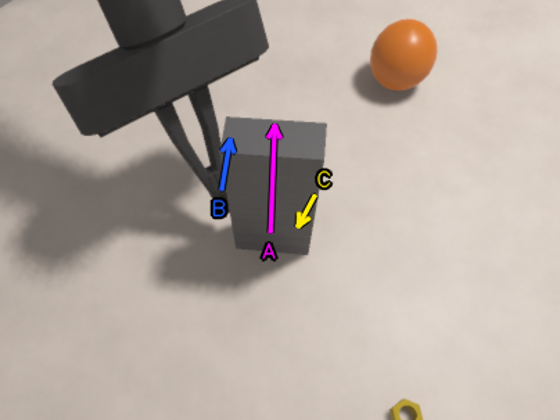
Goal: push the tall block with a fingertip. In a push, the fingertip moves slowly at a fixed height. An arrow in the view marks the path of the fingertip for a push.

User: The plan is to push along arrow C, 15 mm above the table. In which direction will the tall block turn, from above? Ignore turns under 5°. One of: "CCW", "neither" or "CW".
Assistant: CW
